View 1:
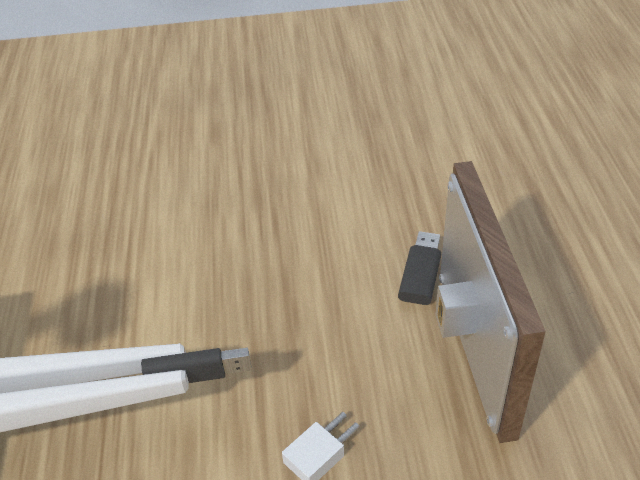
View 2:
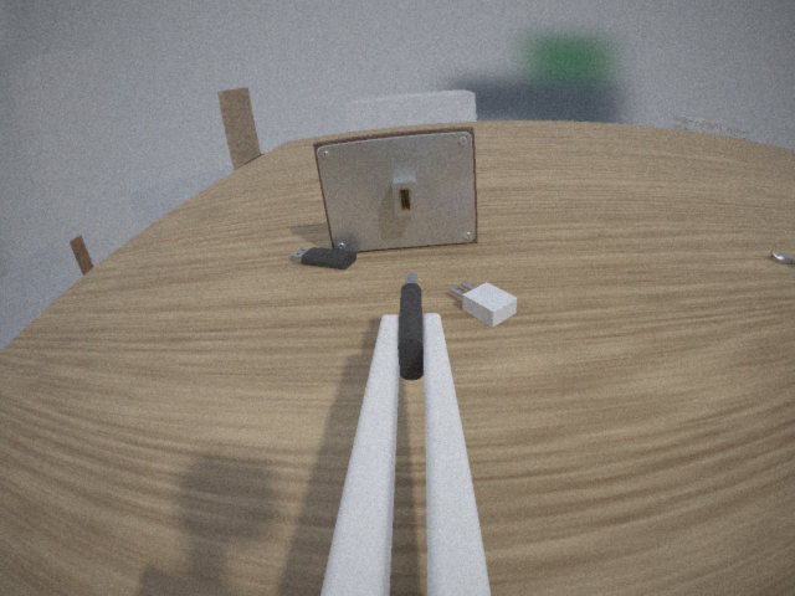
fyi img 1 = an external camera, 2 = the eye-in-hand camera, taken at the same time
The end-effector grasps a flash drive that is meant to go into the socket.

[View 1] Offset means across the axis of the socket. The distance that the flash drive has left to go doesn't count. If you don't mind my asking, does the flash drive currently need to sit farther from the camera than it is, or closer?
closer
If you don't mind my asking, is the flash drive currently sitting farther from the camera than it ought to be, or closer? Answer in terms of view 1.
farther
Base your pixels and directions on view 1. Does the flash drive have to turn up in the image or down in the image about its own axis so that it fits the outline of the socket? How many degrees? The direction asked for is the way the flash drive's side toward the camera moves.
Up, 3°
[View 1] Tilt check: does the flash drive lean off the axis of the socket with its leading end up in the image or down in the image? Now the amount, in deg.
0°
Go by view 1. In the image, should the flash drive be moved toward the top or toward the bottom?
Top
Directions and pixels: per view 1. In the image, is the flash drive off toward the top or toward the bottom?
Bottom
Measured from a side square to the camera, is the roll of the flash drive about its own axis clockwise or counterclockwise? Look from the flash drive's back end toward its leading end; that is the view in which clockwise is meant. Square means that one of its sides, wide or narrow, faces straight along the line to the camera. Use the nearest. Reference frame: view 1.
Counterclockwise
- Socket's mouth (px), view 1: (440, 312)
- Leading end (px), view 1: (249, 358)
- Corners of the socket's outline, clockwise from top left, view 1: (439, 298), (442, 307), (441, 325), (438, 316)
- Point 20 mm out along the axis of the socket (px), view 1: (396, 318)
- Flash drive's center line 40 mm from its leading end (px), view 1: (158, 372)
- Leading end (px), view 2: (411, 285)
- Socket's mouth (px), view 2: (405, 199)
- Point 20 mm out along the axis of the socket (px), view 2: (404, 210)
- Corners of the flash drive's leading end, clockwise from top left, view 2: (405, 273), (416, 272), (417, 298), (406, 298)
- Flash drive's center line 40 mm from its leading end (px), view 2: (411, 348)
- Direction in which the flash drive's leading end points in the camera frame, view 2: [0.03, -0.53, 0.85]
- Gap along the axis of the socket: 86.0 mm
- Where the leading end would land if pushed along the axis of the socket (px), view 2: (411, 214)
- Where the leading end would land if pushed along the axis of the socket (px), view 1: (440, 331)
